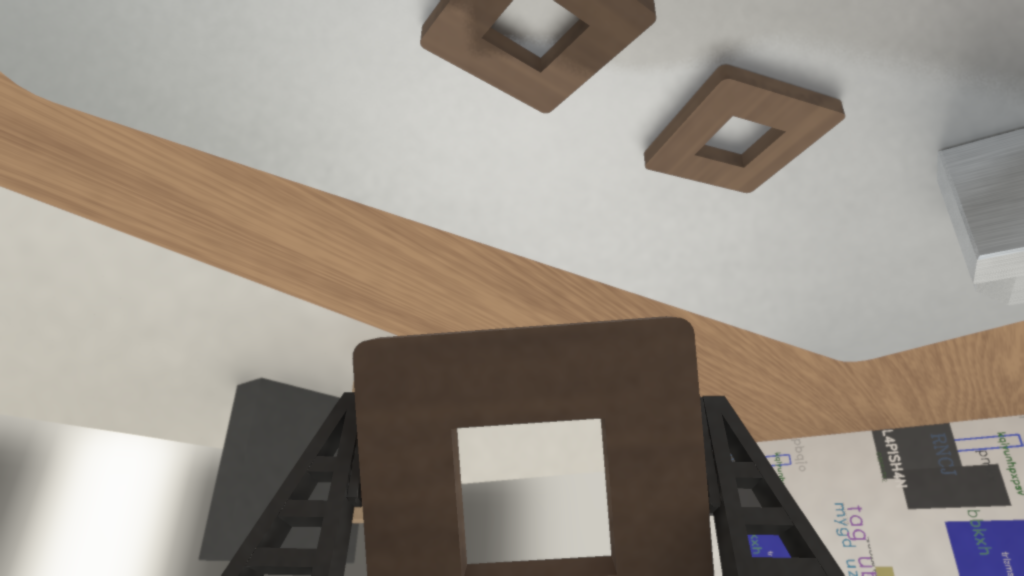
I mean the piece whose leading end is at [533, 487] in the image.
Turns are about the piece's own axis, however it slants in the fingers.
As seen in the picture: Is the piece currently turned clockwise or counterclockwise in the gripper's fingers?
counterclockwise

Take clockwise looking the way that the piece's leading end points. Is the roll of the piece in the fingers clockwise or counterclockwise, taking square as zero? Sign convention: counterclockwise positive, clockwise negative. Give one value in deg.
5

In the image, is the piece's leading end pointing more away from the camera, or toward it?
away
